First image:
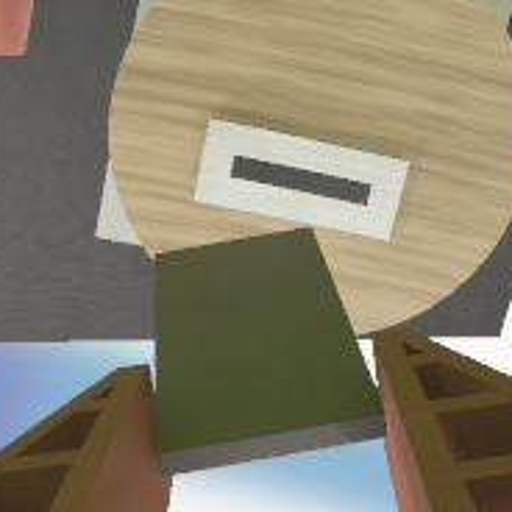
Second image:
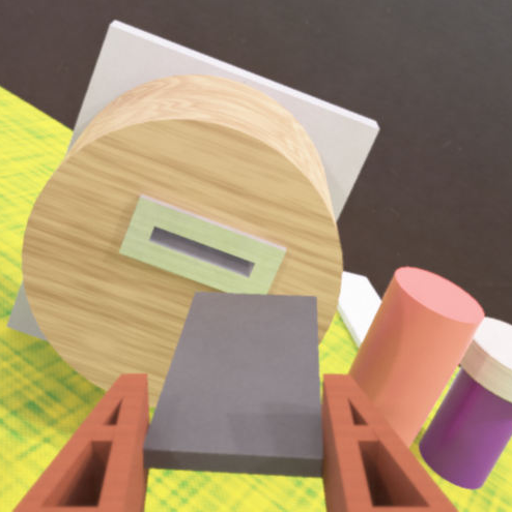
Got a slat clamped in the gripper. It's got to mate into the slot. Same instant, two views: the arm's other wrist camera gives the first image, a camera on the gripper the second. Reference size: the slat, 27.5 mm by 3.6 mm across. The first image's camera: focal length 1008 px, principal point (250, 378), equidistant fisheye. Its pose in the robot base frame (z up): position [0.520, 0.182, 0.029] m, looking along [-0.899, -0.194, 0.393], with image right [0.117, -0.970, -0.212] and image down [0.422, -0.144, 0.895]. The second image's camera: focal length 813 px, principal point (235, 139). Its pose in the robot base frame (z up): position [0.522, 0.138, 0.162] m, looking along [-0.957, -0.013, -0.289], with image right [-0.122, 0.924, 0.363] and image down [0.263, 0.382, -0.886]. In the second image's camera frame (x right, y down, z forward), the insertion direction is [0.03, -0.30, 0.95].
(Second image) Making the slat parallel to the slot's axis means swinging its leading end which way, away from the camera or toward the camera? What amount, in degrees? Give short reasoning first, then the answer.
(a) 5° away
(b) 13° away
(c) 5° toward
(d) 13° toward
Leading end at (255, 301)
50 mm back along its center line: (238, 419)
If it were straight, that would be at (253, 446)
The difference has a component of 24.0 px toward the camera
At about 5.06 px/mm, that's 24.0 / 5.06 = 4.7 mm
Its rear end leans asin(4.7 / 50) = 5° that way, so its leading end points away from the camera
Answer: c

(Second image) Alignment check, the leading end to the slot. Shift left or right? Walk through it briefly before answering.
Leading end at (255, 301), slot at (202, 252)
Gap along the axis ≈ 31.3 mm
Pushed straight in, it lands at (256, 243)
Its miss has a component of 53.5 px right
Scale that way ≈ 3.79 px/mm
Offset = 53.5 / 3.79 = 14.1 mm
Answer: Left

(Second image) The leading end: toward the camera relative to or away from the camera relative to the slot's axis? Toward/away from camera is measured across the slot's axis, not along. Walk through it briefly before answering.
The second image: leading end at (255, 301), slot at (202, 252)
The first image: leading end at (234, 248), slot at (301, 180)
Let g be the gap along the axis, d the offset away from the second image's camera, and s the offset to the right in the second image
s ≈ 14.1 mm
In the second image it looks 8.9 mm out along the axis: 0.43 g + 0.9 d - 0.07 s = 8.9
In the first image it looks 7.7 mm out along the axis: 0.23 g - 0.94 d - 0.24 s = 7.7
Solving: g = 31.5 mm, d = -4.1 mm
Answer: Toward

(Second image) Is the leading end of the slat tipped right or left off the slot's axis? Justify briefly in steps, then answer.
Leading end at (255, 301)
50 mm back along its center line: (238, 419)
If it were straight, that would be at (253, 446)
The difference has a component of 17.8 px left
At about 5.99 px/mm, that's 17.8 / 5.99 = 3.0 mm
Its rear end leans asin(3.0 / 50) = 3° that way, so its leading end points right
Answer: Right

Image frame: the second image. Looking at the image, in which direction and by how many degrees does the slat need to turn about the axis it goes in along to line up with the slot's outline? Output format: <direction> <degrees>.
clockwise 21
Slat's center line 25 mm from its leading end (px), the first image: (246, 310)
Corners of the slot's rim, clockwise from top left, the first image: (234, 154), (372, 184), (366, 206), (229, 177)
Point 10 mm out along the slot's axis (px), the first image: (305, 191)
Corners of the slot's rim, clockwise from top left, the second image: (154, 225), (255, 263), (248, 277), (148, 241)
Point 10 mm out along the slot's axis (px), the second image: (199, 269)
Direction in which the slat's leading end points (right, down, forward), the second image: [0.08, -0.20, 0.98]
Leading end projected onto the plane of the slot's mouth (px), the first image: (233, 204)
